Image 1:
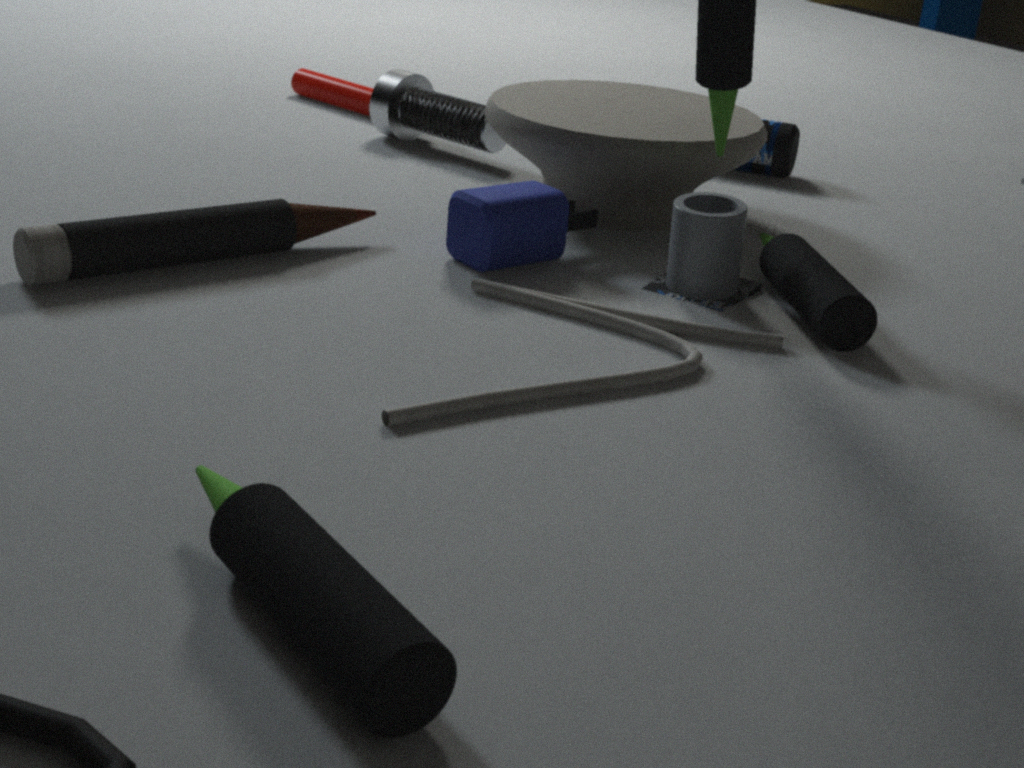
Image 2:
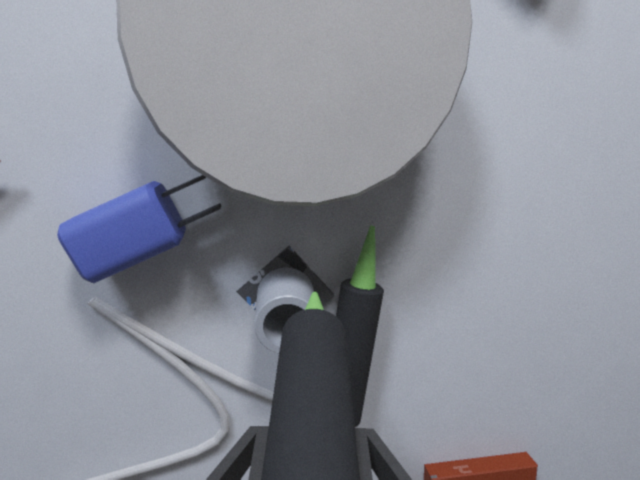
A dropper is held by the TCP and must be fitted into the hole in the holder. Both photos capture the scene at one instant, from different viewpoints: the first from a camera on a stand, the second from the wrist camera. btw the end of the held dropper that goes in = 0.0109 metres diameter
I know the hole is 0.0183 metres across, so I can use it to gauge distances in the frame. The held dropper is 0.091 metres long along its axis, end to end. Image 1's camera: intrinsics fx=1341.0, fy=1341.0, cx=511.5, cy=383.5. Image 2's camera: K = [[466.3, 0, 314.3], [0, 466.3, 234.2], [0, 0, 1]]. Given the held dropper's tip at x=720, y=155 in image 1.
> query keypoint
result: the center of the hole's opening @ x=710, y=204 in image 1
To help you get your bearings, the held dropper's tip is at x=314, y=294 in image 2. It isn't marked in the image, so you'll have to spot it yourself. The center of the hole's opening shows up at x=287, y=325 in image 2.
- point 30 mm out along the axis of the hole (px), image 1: x=720, y=116
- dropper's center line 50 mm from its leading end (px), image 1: x=726, y=9
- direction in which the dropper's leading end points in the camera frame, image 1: [0.04, 0.85, 0.52]
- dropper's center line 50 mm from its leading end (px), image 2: x=312, y=387
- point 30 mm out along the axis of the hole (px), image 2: x=289, y=370
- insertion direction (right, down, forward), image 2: [-0.08, -0.29, 0.96]
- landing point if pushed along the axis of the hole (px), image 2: x=312, y=282
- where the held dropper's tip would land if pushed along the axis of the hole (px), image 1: x=716, y=185
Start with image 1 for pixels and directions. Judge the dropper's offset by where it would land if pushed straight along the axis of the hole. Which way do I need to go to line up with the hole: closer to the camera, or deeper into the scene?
Closer to the camera.
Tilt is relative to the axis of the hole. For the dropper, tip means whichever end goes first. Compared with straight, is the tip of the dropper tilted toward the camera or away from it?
The tip is tilted 4.7° away from the camera.
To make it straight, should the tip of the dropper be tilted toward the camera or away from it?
The tip should be tilted 4.7° toward the camera.
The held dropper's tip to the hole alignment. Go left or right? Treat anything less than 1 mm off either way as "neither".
left
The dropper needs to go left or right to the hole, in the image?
Left
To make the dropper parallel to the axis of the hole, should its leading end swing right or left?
left
